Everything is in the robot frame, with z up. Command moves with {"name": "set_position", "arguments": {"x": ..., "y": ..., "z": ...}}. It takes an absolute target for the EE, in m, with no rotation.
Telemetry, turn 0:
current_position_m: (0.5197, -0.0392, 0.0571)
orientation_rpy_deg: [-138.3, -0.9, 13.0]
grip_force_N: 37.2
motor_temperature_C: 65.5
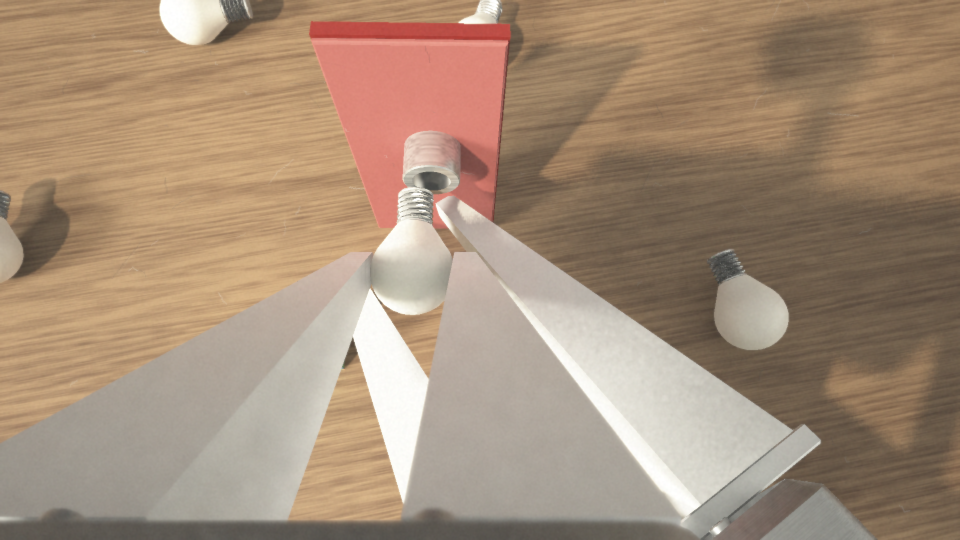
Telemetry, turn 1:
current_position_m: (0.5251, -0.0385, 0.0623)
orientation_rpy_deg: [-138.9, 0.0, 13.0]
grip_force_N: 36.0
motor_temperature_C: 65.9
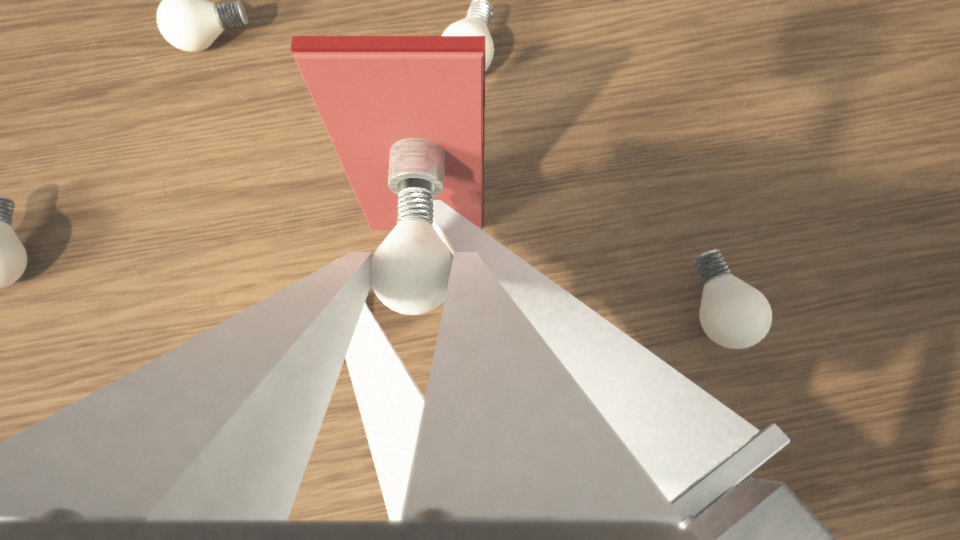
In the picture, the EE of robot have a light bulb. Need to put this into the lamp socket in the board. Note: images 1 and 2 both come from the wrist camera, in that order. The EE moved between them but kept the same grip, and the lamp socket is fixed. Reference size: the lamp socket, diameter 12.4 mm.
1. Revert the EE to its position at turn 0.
{"name": "set_position", "arguments": {"x": 0.5197, "y": -0.0392, "z": 0.0571}}
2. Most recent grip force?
36.0 N
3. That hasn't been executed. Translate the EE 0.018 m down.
{"name": "set_position", "arguments": {"x": 0.5251, "y": -0.0385, "z": 0.0443}}
